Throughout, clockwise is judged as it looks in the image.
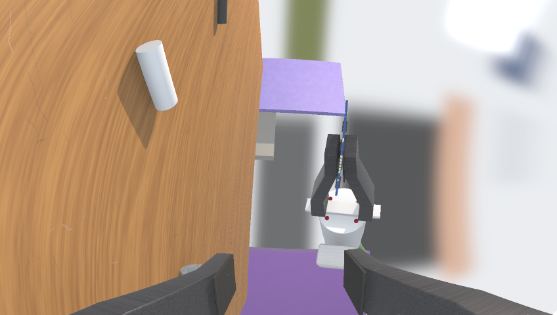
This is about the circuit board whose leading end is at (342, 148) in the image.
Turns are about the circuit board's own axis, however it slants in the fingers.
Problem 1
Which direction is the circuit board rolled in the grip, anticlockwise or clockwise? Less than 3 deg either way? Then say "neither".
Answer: clockwise
